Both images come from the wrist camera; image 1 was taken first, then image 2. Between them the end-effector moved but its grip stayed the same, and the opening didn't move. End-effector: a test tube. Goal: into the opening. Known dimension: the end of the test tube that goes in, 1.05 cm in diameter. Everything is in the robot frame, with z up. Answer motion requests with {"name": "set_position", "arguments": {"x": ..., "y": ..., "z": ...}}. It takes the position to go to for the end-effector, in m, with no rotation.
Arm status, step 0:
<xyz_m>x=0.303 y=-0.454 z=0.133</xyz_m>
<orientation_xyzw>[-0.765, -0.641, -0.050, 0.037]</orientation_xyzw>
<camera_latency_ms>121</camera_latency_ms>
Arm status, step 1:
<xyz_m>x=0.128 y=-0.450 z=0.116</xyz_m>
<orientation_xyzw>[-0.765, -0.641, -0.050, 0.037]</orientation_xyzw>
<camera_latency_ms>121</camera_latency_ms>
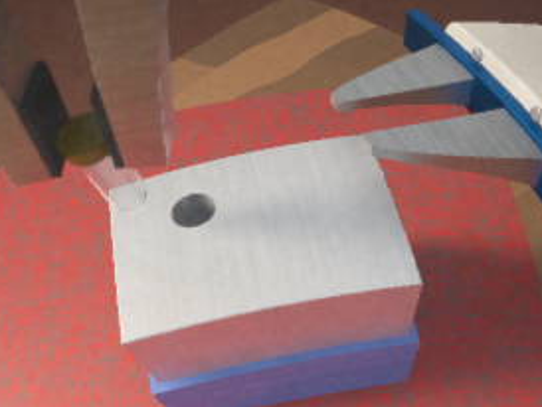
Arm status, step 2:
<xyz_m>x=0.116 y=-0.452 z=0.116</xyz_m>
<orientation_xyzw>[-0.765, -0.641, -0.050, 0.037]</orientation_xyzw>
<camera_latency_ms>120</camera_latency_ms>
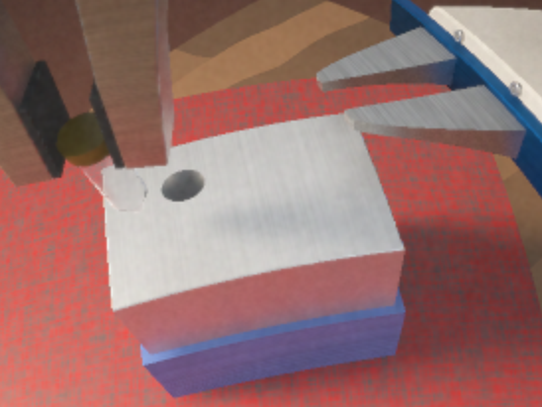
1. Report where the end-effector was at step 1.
x=0.128 y=-0.450 z=0.116
